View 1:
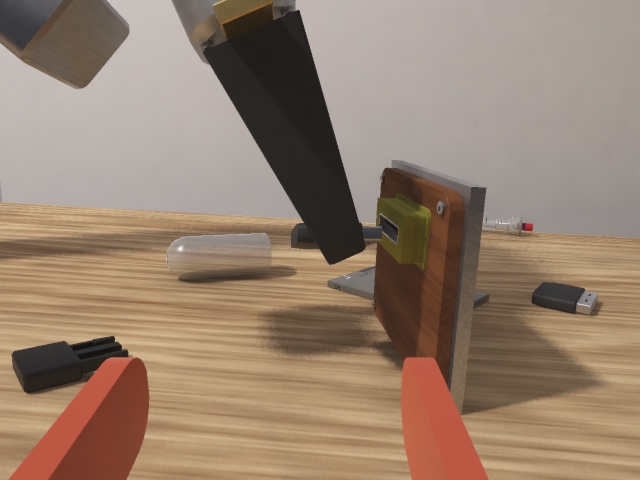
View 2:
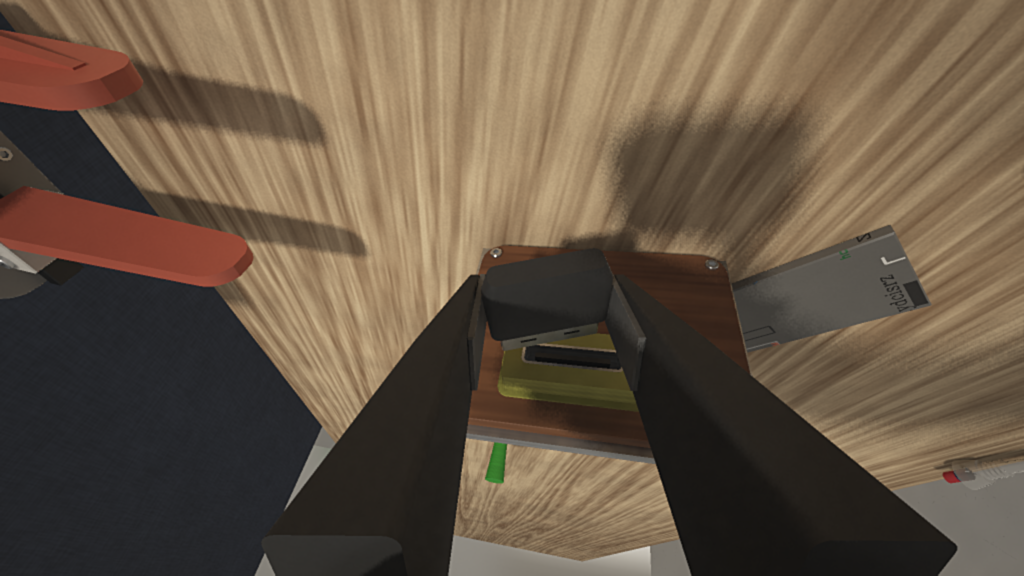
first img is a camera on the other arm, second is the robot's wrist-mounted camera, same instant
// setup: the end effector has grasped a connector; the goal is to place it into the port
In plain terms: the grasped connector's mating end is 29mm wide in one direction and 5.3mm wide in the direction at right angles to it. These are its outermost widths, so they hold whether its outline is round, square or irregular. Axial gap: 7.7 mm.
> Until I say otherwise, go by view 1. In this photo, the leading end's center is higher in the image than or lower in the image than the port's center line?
lower

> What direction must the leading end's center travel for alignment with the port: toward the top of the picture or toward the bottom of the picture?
up

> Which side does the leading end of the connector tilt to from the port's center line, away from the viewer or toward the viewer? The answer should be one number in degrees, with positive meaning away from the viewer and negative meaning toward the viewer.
0.0

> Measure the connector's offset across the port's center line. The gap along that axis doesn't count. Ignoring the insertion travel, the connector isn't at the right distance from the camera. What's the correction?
Move it farther from the camera.

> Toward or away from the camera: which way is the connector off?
Toward the camera

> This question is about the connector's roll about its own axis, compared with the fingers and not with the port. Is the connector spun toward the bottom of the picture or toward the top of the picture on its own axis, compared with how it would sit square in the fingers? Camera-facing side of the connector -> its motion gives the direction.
up

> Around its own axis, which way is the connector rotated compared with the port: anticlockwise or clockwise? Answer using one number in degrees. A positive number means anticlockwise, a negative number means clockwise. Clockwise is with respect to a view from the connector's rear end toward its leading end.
+18.4
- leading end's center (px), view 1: (373, 237)
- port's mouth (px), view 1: (388, 228)
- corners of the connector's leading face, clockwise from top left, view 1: (365, 234), (382, 226), (382, 240), (365, 247)
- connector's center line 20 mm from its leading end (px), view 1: (321, 236)
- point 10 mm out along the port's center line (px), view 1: (363, 227)
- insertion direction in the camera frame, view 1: [0.99, 0.01, 0.13]
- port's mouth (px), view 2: (572, 356)
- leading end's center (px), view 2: (548, 335)
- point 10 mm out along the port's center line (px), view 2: (573, 339)
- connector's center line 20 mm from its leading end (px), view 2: (547, 294)
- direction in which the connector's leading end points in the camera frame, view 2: [0.09, 0.63, 0.77]
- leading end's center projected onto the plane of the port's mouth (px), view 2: (548, 348)
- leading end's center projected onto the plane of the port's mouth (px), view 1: (392, 237)
